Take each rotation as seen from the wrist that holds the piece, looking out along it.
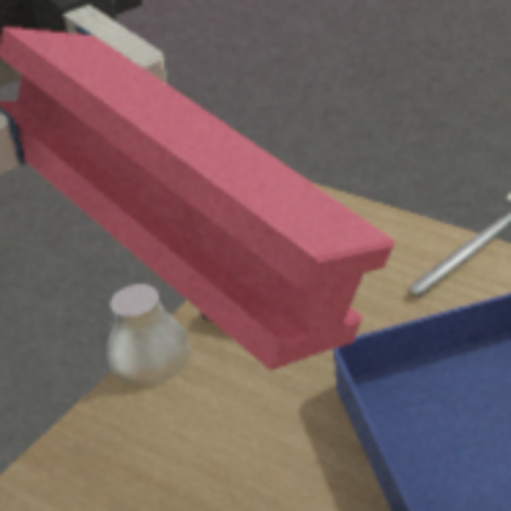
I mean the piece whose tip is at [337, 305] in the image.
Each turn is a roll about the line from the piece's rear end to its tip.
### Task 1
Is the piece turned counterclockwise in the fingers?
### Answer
yes
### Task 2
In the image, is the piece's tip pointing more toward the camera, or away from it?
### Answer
toward
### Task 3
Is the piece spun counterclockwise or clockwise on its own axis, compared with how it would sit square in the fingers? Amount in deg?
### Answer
counterclockwise, 25°
